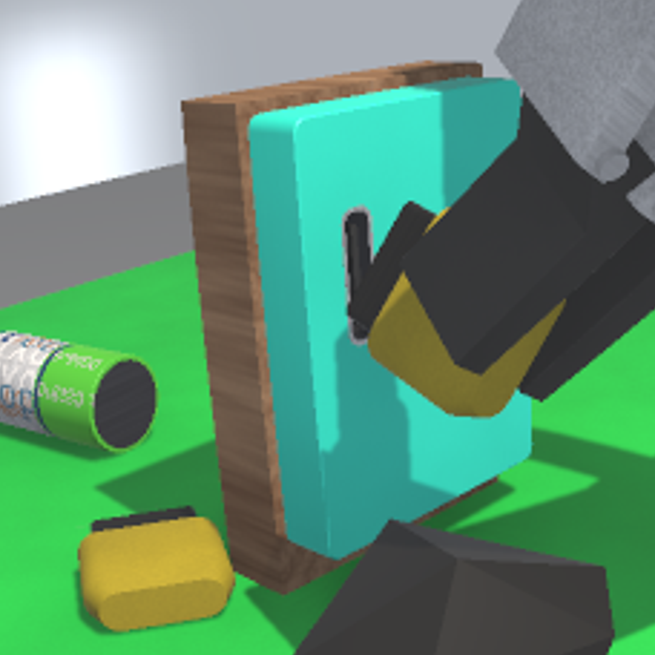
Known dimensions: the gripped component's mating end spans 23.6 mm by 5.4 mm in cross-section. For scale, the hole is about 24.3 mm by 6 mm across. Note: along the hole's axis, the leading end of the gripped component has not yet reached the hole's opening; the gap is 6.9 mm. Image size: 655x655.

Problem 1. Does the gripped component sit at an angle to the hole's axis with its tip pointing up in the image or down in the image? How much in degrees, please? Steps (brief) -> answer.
Tip at (384, 260)
30 mm back along its center line: (489, 328)
If it were straight, that would be at (516, 284)
The difference has a component of 47.9 px down in the image
At about 6.18 px/mm, that's 47.9 / 6.18 = 7.8 mm
Its rear end leans asin(7.8 / 30) = 15° that way, so its tip points up in the image
Answer: up, 15°
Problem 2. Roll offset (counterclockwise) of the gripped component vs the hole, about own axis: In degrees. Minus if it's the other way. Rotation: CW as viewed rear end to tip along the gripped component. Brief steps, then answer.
Across its tip, its midline runs from (351, 318) to (416, 203)
Matched to the hole, that would run from (379, 320) to (388, 199)
So it's rolled about 31° clockwise
Answer: -31
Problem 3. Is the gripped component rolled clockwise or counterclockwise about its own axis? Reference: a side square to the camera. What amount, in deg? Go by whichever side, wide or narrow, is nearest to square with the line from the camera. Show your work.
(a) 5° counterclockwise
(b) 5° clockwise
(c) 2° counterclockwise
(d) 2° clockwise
Across its tip, its midline runs from (351, 318) to (416, 203)
Square to the camera, that would run from (348, 316) to (419, 205)
So it's rolled about 5° counterclockwise
Answer: a
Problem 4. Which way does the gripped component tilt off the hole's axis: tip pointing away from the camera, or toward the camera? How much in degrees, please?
away, 7°
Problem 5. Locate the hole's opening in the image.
(360, 276)
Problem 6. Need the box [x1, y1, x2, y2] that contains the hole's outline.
[344, 211, 375, 339]
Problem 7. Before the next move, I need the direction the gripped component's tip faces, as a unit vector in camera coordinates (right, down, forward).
[-0.59, -0.36, 0.72]
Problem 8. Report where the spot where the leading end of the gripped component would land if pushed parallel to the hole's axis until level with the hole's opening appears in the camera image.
(356, 255)
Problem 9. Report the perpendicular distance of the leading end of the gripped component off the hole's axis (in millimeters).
4.0 mm
